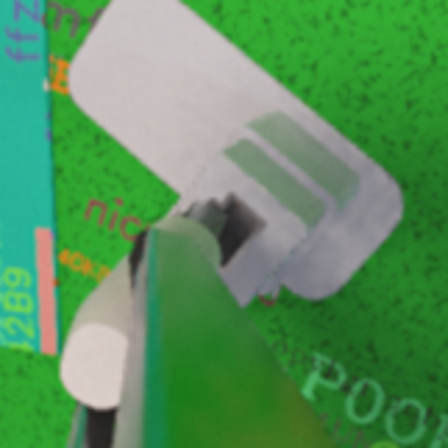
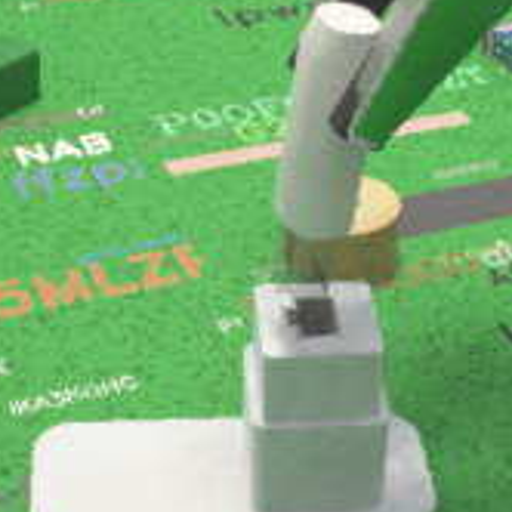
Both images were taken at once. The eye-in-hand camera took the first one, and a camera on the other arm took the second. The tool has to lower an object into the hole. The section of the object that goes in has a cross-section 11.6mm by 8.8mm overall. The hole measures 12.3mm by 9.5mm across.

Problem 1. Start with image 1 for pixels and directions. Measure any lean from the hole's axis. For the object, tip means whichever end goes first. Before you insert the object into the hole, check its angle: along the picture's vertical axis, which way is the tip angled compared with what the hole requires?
Up
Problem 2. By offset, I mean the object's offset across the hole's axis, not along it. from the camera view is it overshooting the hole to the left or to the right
to the left
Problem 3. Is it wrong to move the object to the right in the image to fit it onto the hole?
No
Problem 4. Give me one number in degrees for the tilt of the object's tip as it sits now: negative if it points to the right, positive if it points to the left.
+6°
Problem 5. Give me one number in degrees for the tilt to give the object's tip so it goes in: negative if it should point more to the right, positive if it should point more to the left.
-6°
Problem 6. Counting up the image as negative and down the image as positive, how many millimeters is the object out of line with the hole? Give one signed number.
-2 mm
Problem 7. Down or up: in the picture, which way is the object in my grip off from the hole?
up
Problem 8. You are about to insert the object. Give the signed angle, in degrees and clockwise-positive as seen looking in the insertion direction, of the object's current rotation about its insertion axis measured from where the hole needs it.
-13°
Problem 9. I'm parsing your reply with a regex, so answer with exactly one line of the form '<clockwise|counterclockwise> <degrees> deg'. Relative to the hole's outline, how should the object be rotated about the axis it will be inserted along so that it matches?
clockwise 13 deg
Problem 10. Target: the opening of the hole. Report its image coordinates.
(227, 233)
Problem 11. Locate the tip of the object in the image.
(200, 232)
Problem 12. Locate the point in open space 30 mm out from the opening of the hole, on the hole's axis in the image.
(169, 283)
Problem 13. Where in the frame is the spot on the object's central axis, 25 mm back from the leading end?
(161, 283)
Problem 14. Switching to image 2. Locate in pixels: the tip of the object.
(301, 285)
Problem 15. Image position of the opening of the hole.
(317, 316)
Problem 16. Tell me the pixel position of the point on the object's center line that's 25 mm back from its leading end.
(321, 169)
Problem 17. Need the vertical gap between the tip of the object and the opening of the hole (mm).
7 mm
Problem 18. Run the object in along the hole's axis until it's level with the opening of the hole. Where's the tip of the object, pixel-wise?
(300, 317)
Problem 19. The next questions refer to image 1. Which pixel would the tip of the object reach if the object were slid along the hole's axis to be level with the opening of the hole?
(214, 222)
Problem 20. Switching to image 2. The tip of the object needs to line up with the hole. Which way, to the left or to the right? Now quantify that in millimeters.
right, 3 mm
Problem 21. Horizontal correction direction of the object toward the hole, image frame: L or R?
R
